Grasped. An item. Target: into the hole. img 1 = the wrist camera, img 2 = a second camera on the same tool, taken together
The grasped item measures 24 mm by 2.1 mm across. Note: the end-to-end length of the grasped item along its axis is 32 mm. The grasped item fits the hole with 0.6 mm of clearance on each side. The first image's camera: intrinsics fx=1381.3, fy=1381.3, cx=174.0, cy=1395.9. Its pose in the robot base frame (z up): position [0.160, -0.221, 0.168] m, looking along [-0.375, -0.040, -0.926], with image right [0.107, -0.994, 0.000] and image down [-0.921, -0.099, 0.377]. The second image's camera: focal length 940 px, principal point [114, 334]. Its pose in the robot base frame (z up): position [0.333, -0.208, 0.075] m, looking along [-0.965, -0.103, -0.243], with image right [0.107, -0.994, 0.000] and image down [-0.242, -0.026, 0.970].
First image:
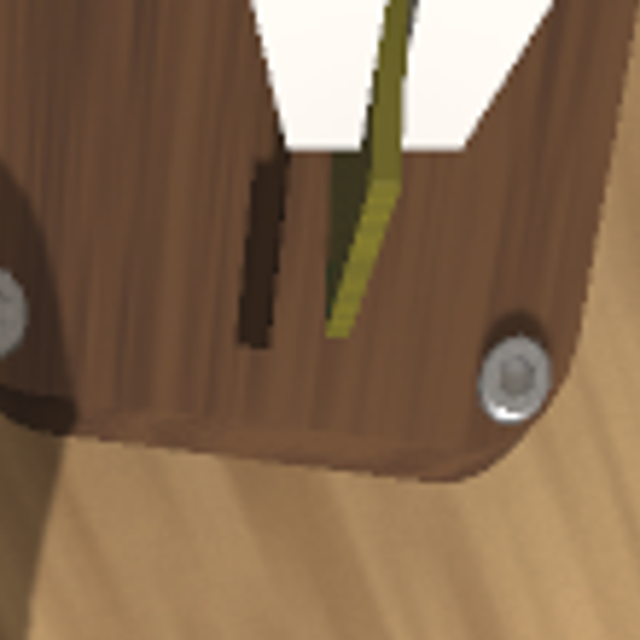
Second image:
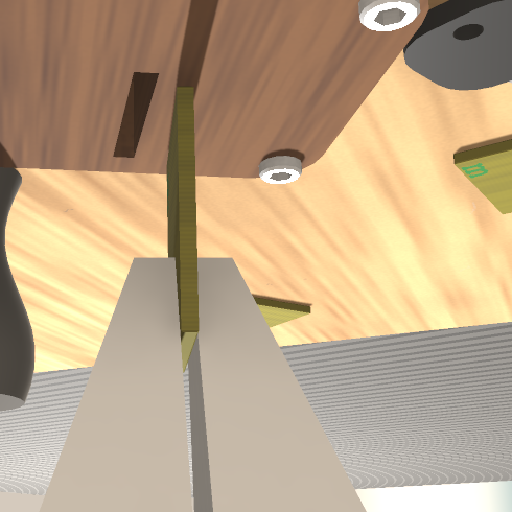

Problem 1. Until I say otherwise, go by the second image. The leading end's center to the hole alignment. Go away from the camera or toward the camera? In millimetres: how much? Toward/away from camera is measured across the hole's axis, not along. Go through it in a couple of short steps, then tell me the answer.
The second image: leading end at [178, 128], hole at [133, 118]
The first image: leading end at [341, 172], hole at [270, 177]
Let g be the gap along the axis, d the offset away from the second image's camera, and s the offset to the right in the second image
s ≈ 6.2 mm
In the second image it looks 1.4 mm out along the axis: 0.89 g + 0.45 d - 0.01 s = 1.4
In the first image it looks 1.2 mm out along the axis: 0.33 g - 0.92 d + 0.19 s = 1.2
Solving: g = 1.4 mm, d = 0.5 mm
Answer: Toward, 0.5 mm

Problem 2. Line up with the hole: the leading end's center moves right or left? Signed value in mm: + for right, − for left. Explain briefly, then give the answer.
Leading end at [178, 128], hole at [133, 118]
Gap along the axis ≈ 1.4 mm
Pushed straight in, it lands at [178, 119]
Its miss has a component of 44.8 px right
Scale that way ≈ 7.23 px/mm
Offset = 44.8 / 7.23 = 6.2 mm
Answer: -6.2

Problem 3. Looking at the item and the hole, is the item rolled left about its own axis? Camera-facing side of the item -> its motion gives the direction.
Yes

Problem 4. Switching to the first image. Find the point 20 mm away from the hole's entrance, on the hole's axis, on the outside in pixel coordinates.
[287, 60]

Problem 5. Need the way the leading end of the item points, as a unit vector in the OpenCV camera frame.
[0.00, -0.38, 0.93]

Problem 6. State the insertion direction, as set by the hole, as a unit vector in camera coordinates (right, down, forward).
[0.00, -0.38, 0.93]

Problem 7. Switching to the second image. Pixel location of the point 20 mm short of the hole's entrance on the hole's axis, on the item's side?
[134, 256]

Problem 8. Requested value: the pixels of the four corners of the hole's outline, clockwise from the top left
[133, 71], [159, 73], [134, 157], [112, 156]

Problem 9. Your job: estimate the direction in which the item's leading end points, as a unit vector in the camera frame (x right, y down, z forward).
[0.00, -0.97, 0.24]

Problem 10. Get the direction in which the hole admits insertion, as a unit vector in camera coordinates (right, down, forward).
[0.00, -0.97, 0.24]

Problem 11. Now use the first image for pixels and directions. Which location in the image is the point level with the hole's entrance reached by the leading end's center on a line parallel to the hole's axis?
[340, 180]
